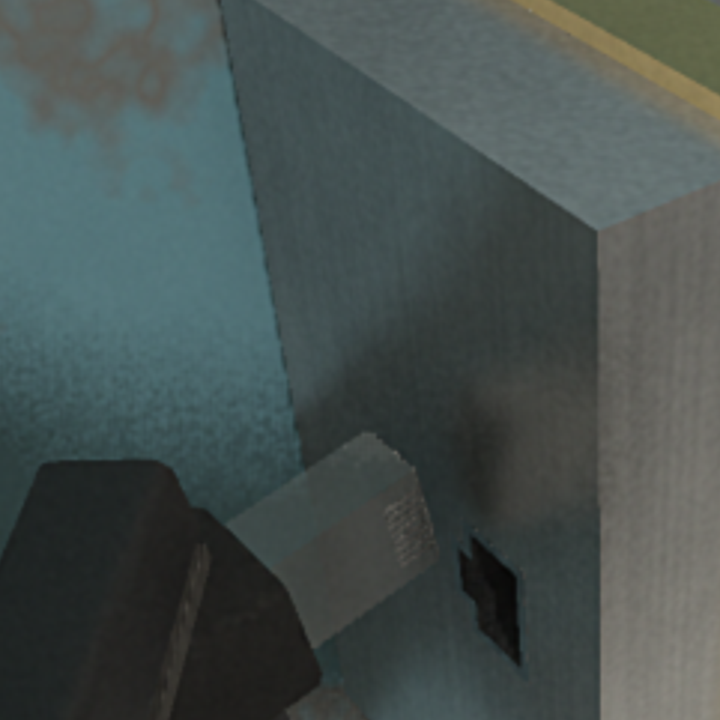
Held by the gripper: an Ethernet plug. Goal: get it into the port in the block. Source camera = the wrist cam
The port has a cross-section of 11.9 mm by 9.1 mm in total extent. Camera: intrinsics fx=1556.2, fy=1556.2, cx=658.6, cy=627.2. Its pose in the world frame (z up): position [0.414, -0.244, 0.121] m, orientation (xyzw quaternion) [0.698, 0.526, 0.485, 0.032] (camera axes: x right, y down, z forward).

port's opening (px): (496, 602)
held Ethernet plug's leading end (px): (406, 494)
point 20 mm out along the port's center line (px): (302, 706)
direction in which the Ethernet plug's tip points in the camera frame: [0.73, -0.58, 0.37]
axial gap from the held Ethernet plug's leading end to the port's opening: 3.9 mm
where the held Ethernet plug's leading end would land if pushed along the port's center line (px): (443, 476)
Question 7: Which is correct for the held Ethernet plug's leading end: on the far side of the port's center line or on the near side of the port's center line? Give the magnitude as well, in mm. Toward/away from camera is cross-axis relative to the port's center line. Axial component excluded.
2.5 mm to the near side
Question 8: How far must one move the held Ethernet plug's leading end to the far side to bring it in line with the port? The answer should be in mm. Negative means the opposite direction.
2.5
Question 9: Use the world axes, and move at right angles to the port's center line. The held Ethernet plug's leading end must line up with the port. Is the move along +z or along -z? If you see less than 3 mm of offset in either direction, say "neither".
+z
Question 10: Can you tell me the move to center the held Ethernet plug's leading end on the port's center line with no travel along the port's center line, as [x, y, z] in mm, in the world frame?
[10.1, 0.0, 7.0]
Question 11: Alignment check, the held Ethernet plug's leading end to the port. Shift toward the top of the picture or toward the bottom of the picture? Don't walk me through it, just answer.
down
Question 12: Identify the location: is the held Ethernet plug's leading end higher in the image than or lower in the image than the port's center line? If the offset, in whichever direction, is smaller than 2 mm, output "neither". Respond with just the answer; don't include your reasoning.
higher
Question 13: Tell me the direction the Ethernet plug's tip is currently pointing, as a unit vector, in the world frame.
[-0.16, 0.99, -0.05]
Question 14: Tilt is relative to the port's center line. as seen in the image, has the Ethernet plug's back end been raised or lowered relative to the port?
it's been lowered.
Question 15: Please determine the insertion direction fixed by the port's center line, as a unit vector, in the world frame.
[0.00, 1.00, 0.00]
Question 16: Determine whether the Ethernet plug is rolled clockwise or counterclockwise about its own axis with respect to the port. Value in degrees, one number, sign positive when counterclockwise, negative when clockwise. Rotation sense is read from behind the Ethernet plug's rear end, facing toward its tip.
-2
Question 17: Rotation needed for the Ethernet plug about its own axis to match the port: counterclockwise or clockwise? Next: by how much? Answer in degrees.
2° counterclockwise
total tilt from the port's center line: 9°
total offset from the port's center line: 12.3 mm
